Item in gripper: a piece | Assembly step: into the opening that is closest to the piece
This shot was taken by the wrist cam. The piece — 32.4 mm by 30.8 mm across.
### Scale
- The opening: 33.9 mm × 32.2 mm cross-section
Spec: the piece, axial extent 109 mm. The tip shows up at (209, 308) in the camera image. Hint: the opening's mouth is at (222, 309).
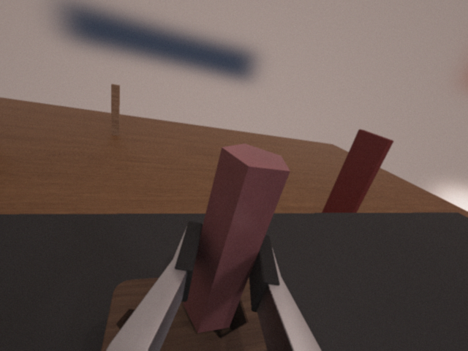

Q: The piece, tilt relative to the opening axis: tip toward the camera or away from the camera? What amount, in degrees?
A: 0°
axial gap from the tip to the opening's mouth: 4 mm
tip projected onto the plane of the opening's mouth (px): (208, 312)
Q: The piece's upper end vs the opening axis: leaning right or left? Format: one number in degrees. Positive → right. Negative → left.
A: 2
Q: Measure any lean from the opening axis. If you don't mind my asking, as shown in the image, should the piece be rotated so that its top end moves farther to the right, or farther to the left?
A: Its top end should move 2° farther to the left.
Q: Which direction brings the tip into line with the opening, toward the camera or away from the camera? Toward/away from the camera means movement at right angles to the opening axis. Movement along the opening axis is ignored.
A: away
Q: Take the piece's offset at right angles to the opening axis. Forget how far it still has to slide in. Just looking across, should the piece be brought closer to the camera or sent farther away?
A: farther away
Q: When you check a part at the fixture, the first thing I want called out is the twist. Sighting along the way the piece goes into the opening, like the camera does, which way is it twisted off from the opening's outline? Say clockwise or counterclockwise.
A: clockwise
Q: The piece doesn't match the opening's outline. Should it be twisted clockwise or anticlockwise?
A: anticlockwise
